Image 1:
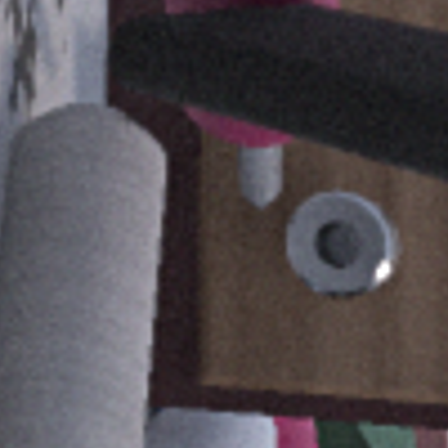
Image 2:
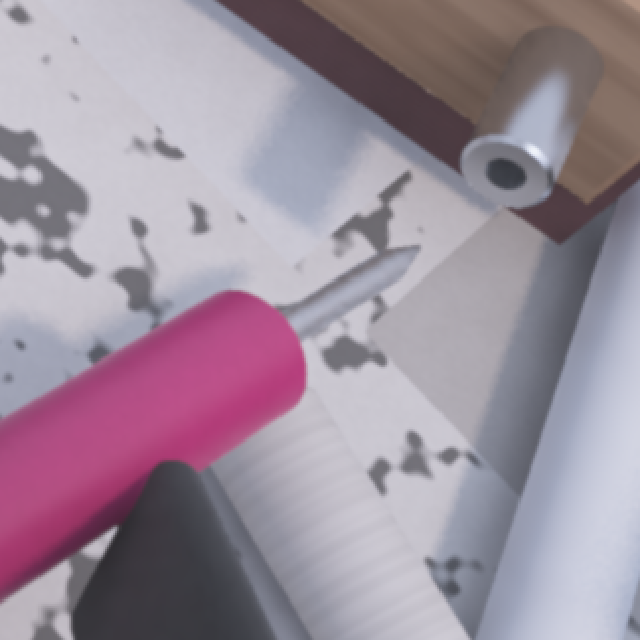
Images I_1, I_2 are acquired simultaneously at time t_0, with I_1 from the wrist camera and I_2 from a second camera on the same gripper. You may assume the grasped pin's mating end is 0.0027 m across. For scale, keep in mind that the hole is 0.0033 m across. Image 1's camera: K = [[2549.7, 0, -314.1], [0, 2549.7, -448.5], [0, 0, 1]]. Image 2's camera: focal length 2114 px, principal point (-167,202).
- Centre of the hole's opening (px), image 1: (338,244)
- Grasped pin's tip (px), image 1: (260,207)
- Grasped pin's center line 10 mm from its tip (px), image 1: (258,148)
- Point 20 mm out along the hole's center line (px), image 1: (318,244)
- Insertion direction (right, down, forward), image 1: [0.30, 0.25, 0.92]
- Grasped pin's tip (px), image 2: (419,246)
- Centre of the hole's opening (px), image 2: (505,174)
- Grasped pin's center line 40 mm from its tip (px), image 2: (86,455)
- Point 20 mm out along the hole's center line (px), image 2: (424,344)
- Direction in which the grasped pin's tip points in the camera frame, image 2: [0.73, -0.34, 0.60]
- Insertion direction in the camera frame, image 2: [0.49, -0.63, 0.60]
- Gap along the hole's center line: 7.3 mm
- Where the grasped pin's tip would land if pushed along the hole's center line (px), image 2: (448,188)
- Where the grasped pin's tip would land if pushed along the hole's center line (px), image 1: (269,208)
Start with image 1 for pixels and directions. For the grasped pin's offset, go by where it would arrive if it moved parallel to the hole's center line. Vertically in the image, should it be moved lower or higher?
Lower
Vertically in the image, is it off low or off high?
High
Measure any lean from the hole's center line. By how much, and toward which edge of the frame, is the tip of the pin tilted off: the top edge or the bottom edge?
21.2° toward the bottom edge
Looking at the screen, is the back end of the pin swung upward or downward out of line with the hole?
upward
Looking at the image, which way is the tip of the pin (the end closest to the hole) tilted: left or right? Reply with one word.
left
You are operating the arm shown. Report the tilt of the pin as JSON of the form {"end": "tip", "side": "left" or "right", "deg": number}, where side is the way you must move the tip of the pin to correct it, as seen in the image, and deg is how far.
{"end": "tip", "side": "right", "deg": 4.9}
